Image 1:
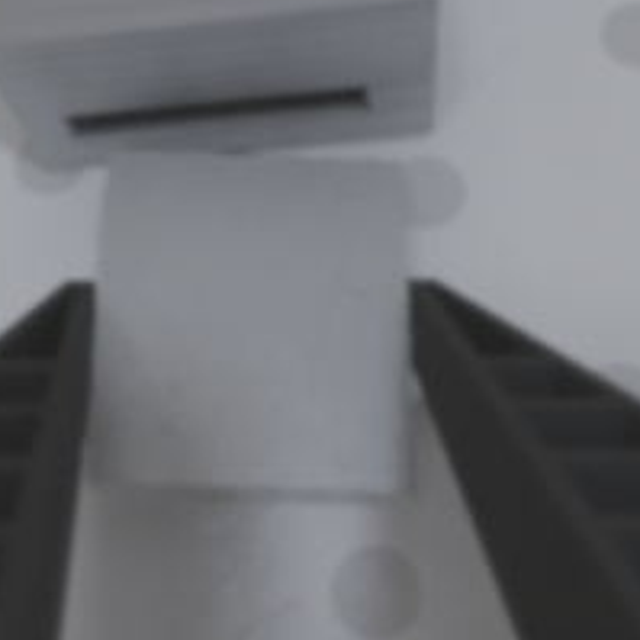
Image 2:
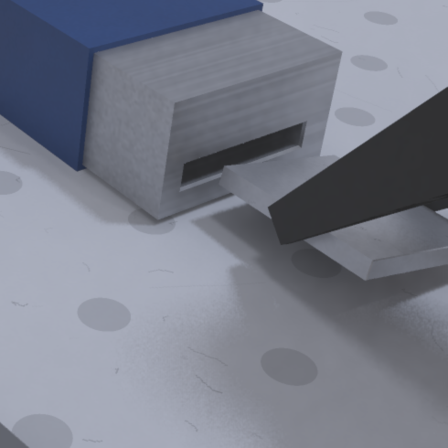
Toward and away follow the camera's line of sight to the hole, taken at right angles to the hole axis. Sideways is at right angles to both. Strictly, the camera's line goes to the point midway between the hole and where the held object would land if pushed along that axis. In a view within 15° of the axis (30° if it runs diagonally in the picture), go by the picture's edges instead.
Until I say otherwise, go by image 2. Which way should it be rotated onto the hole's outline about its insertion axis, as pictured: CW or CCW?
CCW

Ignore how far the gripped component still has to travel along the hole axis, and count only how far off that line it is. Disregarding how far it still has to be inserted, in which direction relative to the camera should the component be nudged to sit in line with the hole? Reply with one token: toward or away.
toward

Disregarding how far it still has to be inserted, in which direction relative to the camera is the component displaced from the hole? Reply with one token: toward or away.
away

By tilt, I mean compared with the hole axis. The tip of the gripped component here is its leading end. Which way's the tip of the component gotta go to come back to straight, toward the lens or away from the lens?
Toward
